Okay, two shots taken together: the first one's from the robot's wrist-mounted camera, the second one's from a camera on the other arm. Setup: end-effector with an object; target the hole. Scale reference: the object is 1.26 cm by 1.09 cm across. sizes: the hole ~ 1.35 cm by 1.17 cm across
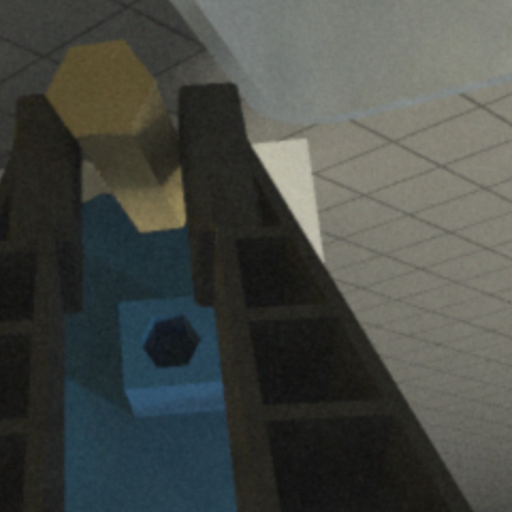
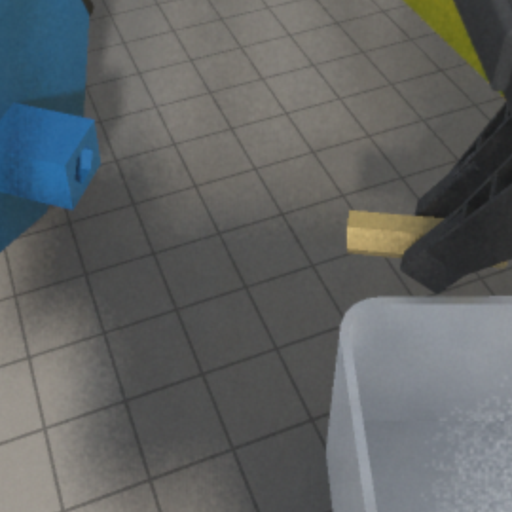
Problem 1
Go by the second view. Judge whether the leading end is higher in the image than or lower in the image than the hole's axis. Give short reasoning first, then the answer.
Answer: Leading end at (348, 231), hole at (83, 164)
Gap along the axis ≈ 84.9 mm
Pushed straight in, it lands at (79, 168)
Its miss has a component of 4.7 px toward the bottom of the picture
Scale that way ≈ 3.18 px/mm
Offset = 4.7 / 3.18 = 1.5 mm
Answer: lower
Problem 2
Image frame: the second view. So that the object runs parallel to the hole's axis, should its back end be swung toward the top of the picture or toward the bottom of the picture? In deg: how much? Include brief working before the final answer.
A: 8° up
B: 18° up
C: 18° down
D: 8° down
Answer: Leading end at (348, 231)
10 mm back along its center line: (384, 235)
If it were straight, that would be at (384, 240)
The difference has a component of 5.0 px toward the top of the picture
At about 3.6 px/mm, that's 5.0 / 3.6 = 1.4 mm
Its back end leans asin(1.4 / 10) = 8° that way, so its leading end points toward the bottom of the picture
Answer: D
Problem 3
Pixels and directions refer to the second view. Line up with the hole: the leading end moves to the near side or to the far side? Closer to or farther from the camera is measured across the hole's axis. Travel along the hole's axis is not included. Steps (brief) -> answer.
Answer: The second view: leading end at (348, 231), hole at (83, 164)
The first view: leading end at (158, 194), hole at (170, 341)
Let g be the gap along the axis, d the offset away from the second view's camera, and s the offset downward in the second view
s ≈ 1.5 mm
In the second view it looks 77.6 mm out along the axis: 0.93 g + 0.38 d = 77.6
In the first view it looks 21.5 mm out along the axis: 0.27 g + 0.8 d + 0.54 s = 21.5
Solving: g = 84.5 mm, d = -2.7 mm
Answer: far side
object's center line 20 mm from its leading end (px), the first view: (134, 150)
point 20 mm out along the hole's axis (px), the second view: (141, 178)
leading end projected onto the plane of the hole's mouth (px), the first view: (184, 344)
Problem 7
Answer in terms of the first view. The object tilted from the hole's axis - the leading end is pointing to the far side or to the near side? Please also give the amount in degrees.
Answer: 5° to the far side
